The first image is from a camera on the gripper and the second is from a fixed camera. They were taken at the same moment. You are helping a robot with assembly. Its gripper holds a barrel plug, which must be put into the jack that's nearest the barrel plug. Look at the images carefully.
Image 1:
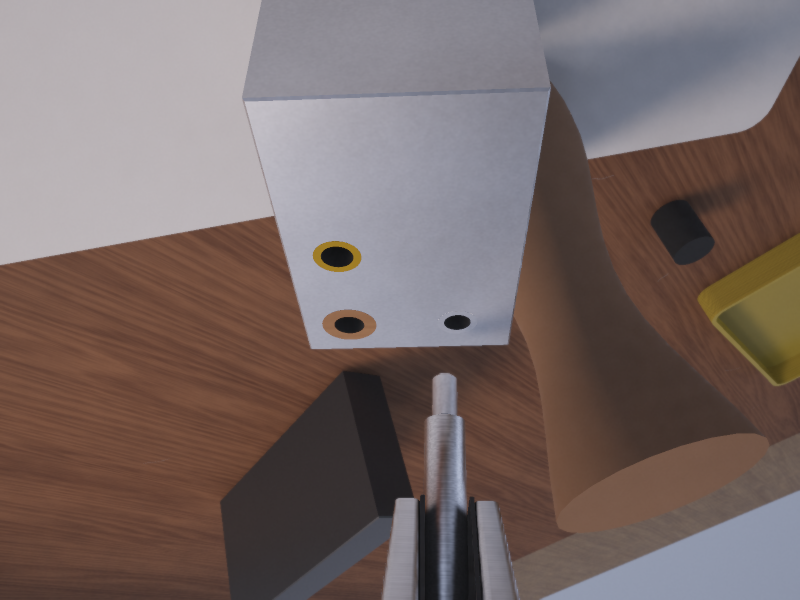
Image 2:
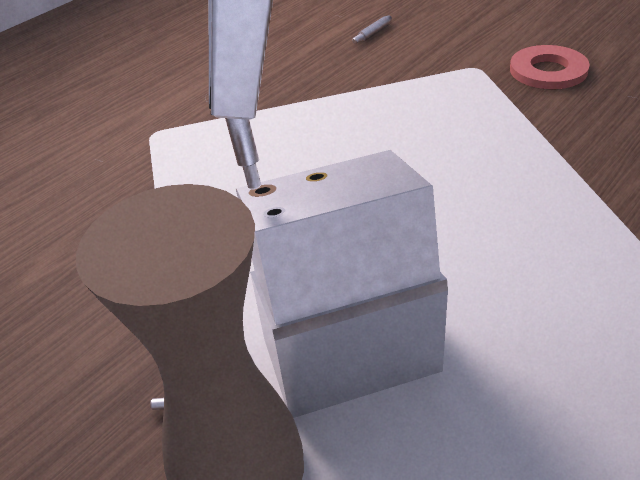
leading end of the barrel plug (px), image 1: (444, 376)
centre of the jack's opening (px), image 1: (457, 322)
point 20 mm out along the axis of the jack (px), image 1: (462, 401)
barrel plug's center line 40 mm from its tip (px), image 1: (445, 562)
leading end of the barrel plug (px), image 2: (255, 187)
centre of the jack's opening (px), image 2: (274, 212)
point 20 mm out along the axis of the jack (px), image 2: (264, 166)
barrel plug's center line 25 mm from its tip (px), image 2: (239, 127)
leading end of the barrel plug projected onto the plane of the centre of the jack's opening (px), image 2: (260, 212)
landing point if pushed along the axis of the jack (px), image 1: (442, 335)
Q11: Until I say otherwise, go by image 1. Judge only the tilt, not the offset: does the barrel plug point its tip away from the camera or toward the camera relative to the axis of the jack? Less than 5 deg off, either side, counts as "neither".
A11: neither
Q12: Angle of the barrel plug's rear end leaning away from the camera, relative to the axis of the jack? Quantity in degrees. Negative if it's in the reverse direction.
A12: 2
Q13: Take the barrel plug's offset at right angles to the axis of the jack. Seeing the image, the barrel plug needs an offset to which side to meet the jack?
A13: The right
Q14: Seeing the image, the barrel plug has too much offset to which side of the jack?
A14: The left
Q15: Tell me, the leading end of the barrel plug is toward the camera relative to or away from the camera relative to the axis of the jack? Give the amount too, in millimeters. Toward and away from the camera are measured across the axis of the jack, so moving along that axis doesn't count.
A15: away, 5.0 mm
